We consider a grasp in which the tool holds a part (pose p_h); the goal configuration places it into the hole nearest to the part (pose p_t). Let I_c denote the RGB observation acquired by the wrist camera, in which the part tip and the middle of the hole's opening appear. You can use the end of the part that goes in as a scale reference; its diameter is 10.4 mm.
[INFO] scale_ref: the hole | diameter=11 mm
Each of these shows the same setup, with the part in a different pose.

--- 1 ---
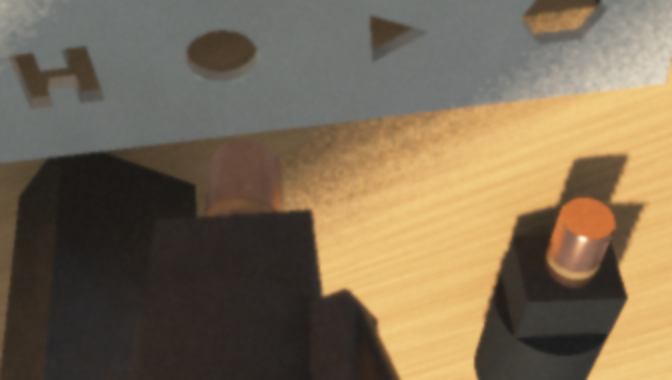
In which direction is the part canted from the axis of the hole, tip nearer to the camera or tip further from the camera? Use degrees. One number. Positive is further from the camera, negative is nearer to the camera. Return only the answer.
5

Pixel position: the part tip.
(245,164)

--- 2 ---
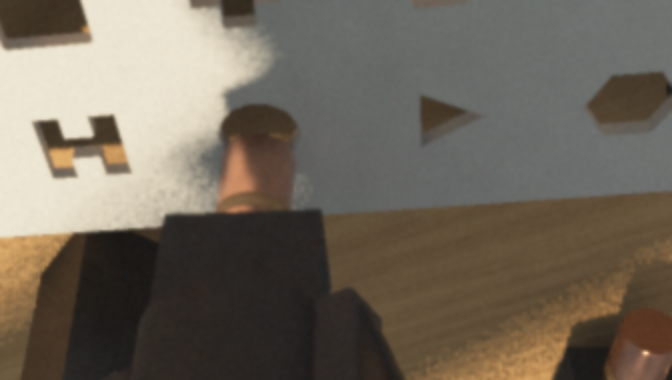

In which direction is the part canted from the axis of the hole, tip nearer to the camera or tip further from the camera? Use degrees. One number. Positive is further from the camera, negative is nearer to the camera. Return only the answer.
-2

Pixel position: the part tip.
(258,157)

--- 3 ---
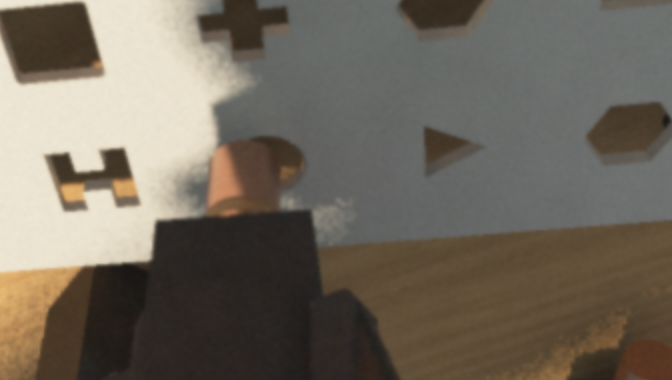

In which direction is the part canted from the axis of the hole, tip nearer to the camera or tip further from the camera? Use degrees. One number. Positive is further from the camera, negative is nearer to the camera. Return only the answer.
-2

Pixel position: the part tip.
(245,164)

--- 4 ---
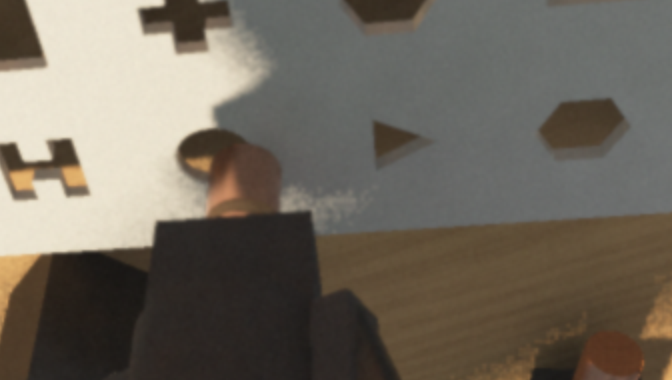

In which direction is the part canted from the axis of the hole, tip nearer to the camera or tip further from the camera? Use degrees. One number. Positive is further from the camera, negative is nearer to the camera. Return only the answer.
1

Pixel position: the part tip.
(245,168)

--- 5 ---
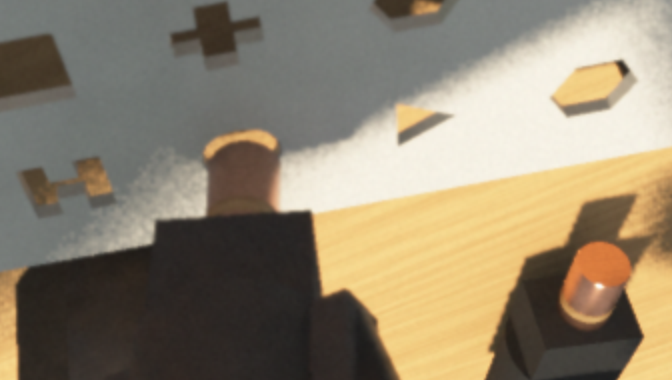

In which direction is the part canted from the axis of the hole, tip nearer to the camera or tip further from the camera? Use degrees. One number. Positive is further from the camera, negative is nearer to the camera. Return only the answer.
8

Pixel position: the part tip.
(245,164)

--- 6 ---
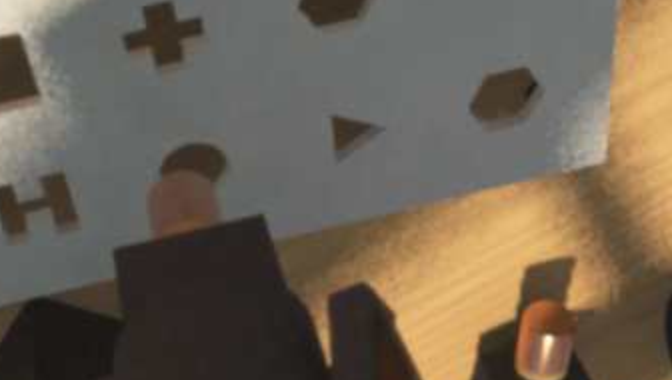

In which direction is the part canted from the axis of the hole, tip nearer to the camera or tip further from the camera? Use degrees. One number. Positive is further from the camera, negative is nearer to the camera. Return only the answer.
0

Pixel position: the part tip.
(181,198)

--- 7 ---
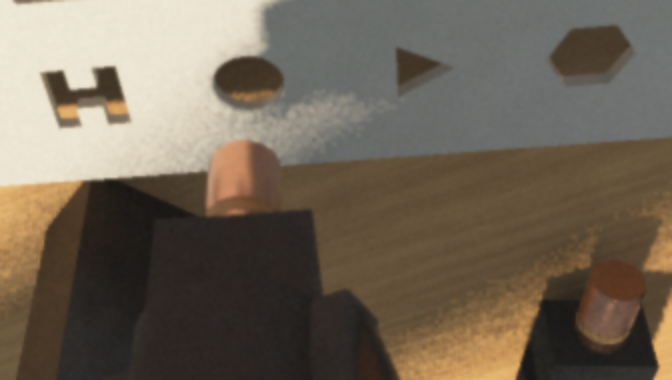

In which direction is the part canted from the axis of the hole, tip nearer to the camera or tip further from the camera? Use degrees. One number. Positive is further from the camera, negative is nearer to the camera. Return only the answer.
0

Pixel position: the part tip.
(245,164)
